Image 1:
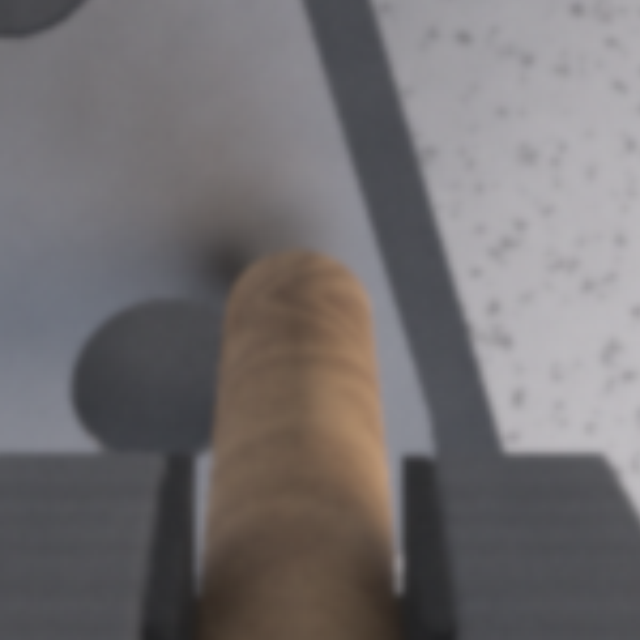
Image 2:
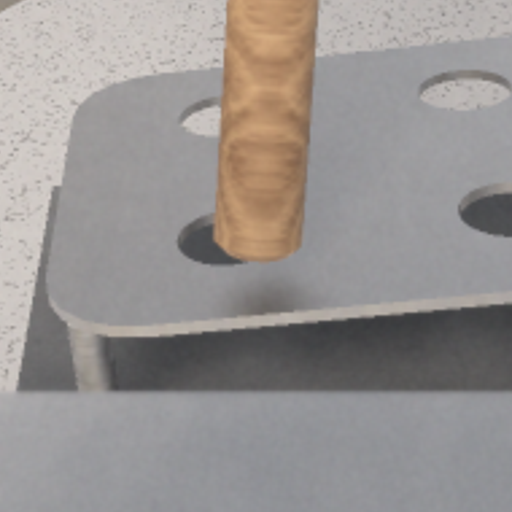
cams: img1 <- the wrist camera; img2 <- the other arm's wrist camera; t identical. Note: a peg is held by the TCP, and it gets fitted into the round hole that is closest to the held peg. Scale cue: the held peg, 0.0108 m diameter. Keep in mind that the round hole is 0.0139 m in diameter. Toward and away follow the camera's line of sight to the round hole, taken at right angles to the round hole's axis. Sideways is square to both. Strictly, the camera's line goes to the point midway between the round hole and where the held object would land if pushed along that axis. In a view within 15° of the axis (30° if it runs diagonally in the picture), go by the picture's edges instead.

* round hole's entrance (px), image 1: (162, 383)
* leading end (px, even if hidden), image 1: (298, 315)
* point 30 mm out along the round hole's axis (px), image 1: (238, 575)
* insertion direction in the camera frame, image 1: [-0.21, -0.30, 0.93]
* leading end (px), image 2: (257, 249)
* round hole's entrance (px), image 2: (230, 236)
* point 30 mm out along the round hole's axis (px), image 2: (203, 23)
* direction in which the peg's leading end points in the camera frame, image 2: [-0.04, 0.98, 0.20]
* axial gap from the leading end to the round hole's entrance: 4 mm
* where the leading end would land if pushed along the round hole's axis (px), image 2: (260, 279)
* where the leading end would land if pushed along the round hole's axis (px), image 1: (286, 293)
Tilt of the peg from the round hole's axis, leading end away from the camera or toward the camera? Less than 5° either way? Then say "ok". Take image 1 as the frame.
away
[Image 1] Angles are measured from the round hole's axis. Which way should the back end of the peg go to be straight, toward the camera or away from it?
Away from the camera, by 11°.
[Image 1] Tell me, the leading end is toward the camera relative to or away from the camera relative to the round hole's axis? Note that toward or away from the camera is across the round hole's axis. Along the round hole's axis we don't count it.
toward
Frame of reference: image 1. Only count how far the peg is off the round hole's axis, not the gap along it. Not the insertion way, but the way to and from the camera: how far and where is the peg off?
2 mm too close to the camera
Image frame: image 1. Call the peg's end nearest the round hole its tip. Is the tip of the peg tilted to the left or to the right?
The tip is tilted to the right.
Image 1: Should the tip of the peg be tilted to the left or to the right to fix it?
The tip should be tilted to the left.
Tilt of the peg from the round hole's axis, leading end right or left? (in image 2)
left
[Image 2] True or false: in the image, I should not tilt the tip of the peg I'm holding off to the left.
True
